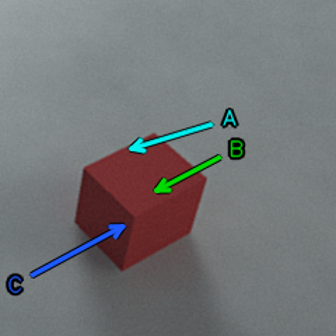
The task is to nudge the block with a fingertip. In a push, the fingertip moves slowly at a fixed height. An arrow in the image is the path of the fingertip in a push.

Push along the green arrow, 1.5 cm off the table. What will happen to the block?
It slides along with almost no turn.
